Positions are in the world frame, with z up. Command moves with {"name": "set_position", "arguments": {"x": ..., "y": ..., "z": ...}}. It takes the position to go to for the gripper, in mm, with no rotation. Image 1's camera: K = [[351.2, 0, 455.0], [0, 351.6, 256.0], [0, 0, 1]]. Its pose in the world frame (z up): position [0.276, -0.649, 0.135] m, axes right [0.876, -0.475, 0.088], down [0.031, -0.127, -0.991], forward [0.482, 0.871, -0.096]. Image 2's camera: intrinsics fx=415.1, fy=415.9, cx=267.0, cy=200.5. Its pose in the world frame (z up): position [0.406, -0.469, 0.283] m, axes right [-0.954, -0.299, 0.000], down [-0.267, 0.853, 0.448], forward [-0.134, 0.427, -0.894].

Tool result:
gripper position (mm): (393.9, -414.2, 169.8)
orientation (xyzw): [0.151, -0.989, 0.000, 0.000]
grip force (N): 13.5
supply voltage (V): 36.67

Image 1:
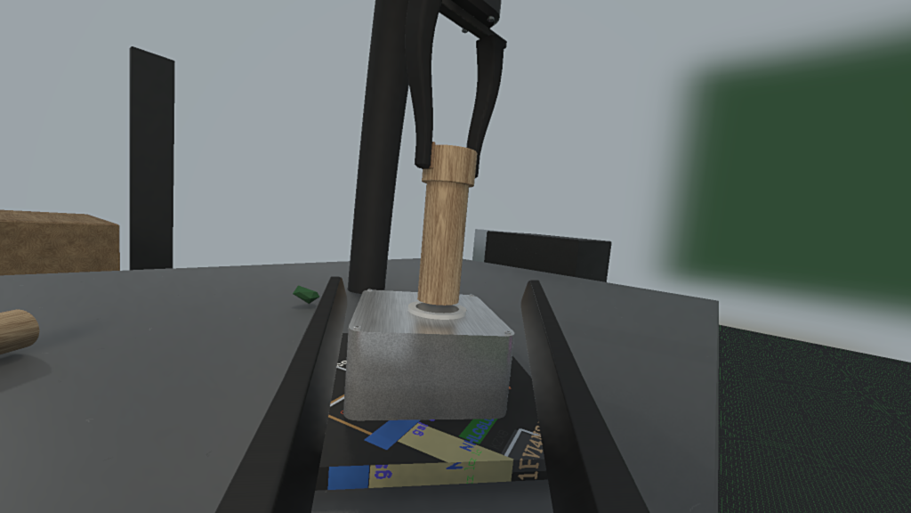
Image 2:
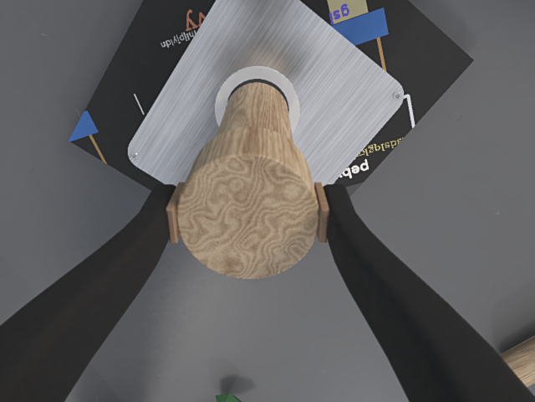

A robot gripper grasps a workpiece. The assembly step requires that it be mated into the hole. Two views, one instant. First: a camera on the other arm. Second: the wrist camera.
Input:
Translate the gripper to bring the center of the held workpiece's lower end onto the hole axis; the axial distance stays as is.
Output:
{"name": "set_position", "arguments": {"x": 393.9, "y": -414.2, "z": 169.8}}
